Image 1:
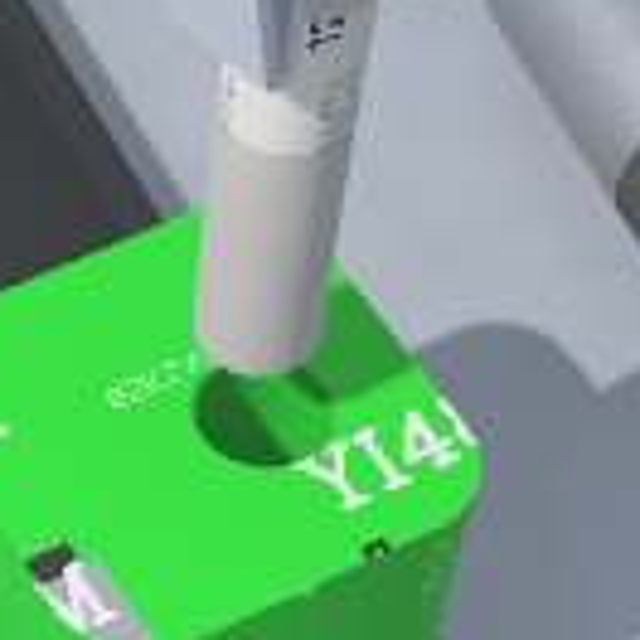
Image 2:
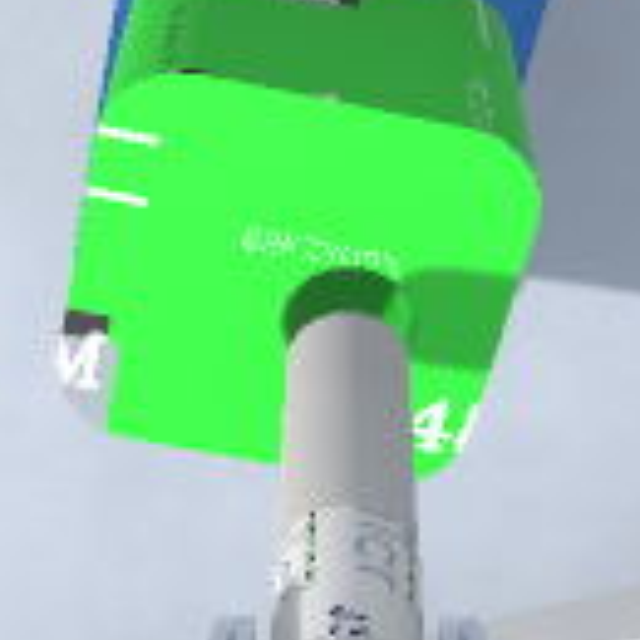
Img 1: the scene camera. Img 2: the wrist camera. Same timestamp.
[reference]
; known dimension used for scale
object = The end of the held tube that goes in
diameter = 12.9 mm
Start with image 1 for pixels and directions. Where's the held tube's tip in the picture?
(256, 331)
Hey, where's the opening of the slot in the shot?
(265, 408)
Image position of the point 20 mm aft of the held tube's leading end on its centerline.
(274, 196)
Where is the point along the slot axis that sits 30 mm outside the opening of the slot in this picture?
(293, 213)
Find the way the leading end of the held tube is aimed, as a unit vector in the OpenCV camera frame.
[0.01, 0.54, 0.84]
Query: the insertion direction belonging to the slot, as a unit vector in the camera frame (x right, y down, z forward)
[0.01, 0.54, 0.84]
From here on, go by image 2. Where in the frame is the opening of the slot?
(349, 324)
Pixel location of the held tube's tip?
(348, 358)
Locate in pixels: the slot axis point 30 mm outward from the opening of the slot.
(348, 493)
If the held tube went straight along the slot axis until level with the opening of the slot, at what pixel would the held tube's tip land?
(348, 306)
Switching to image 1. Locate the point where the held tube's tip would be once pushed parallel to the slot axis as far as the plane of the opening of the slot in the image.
(248, 394)
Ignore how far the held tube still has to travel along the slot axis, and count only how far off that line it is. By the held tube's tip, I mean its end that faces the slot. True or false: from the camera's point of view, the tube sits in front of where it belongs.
False
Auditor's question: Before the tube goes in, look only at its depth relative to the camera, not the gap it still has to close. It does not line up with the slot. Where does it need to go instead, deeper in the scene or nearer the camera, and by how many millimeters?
Nearer the camera, 1 mm
